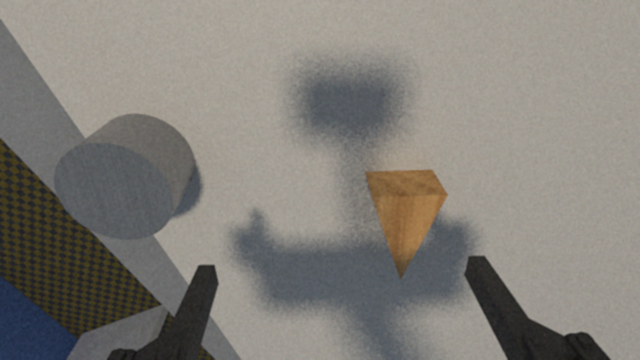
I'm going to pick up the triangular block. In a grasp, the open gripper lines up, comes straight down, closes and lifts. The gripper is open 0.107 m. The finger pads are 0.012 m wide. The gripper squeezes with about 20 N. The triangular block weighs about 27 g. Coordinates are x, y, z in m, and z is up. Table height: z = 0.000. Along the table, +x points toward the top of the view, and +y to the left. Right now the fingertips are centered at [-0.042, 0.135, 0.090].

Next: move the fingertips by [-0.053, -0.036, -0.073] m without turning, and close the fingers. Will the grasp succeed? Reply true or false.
true
